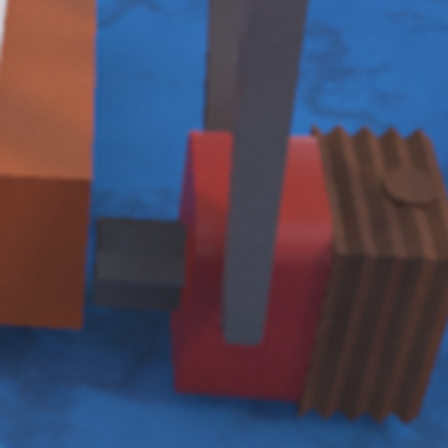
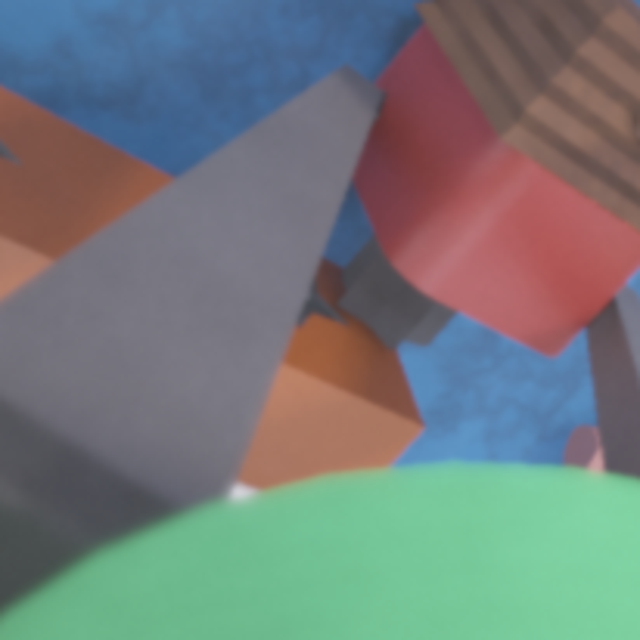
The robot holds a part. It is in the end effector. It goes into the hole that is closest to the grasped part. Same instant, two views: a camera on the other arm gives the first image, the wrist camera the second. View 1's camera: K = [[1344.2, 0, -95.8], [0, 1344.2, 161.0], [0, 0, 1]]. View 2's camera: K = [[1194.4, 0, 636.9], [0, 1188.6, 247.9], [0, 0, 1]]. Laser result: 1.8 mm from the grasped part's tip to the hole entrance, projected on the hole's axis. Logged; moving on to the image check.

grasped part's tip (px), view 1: (95, 257)
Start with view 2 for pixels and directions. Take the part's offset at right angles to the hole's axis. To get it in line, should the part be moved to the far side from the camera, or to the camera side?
To the camera side, 7.7 mm.
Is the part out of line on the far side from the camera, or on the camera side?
On the far side from the camera, 7.7 mm.
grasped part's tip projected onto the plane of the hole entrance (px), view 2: (370, 324)
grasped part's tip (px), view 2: (377, 316)
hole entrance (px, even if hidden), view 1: (87, 206)
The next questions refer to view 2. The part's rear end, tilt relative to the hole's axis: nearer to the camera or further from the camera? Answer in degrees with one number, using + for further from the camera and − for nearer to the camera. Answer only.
0.0
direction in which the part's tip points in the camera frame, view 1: [-0.99, -0.05, 0.12]
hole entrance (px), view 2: (287, 284)
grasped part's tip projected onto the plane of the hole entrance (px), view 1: (85, 257)
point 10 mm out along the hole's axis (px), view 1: (138, 209)
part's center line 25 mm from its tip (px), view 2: (482, 197)
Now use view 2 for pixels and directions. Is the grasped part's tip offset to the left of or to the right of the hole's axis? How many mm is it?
13.1 mm right
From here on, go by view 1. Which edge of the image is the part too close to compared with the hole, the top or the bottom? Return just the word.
bottom
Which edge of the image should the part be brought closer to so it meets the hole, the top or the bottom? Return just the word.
top
